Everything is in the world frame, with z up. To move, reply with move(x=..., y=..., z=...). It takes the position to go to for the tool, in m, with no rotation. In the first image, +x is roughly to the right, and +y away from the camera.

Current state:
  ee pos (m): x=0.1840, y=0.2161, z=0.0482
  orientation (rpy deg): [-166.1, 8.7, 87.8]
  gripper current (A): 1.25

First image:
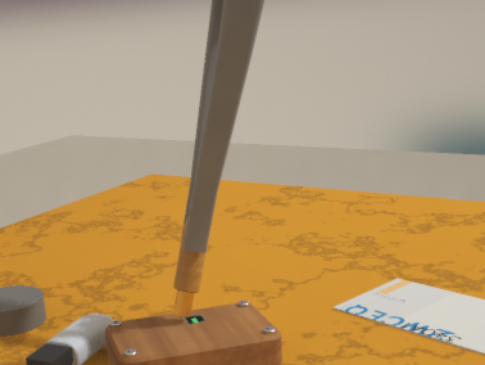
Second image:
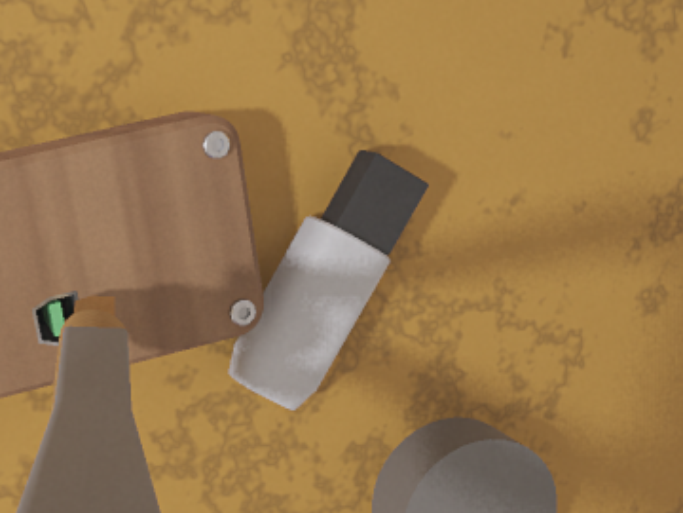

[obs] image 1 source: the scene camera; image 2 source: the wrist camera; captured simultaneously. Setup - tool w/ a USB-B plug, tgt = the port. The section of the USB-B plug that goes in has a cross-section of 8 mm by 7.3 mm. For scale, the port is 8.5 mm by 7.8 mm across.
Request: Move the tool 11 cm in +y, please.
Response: move(x=0.1840, y=0.3261, z=0.0482)
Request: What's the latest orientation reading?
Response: [-166.1, 8.7, 87.8]
